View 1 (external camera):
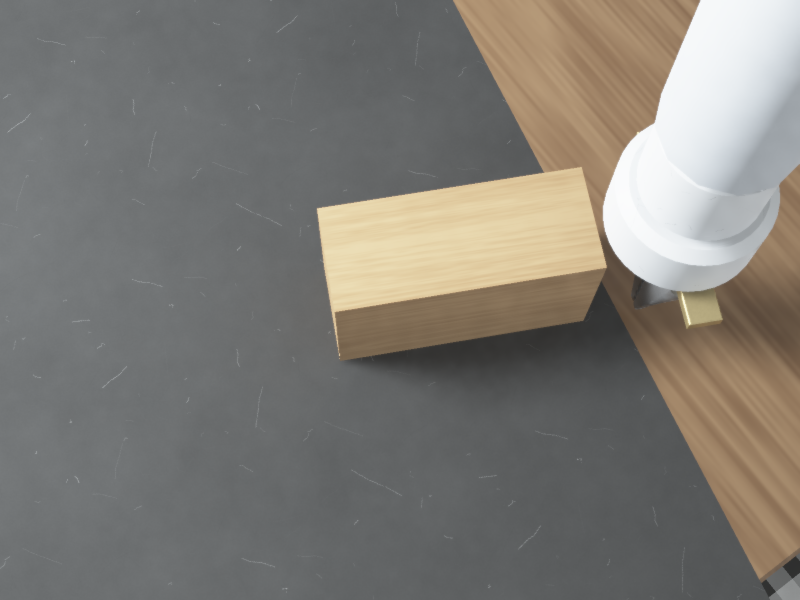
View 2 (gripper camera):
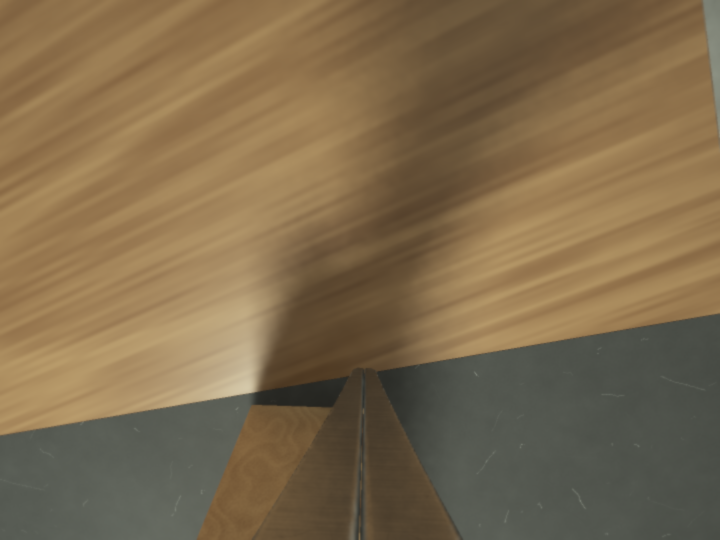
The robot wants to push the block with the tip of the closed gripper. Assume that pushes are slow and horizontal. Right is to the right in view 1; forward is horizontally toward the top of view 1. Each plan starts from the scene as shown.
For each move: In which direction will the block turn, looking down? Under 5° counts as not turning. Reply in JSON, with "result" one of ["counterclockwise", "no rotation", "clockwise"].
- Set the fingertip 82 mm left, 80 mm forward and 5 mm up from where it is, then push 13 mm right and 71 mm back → {"result": "clockwise"}
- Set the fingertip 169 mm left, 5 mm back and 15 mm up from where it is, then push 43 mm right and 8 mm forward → {"result": "no rotation"}
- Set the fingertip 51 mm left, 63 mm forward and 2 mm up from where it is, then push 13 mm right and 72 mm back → {"result": "clockwise"}
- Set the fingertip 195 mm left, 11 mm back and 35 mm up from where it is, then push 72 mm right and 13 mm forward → {"result": "no rotation"}
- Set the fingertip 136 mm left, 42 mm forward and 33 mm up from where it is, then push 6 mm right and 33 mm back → {"result": "counterclockwise"}
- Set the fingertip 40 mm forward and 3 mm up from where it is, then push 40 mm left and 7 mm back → {"result": "no rotation"}
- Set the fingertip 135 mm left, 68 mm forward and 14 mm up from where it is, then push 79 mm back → {"result": "counterclockwise"}
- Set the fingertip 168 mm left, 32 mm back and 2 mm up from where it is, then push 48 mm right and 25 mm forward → {"result": "no rotation"}
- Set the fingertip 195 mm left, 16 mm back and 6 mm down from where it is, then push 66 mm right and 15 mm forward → {"result": "no rotation"}
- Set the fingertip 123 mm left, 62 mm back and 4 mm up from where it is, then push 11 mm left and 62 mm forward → {"result": "clockwise"}
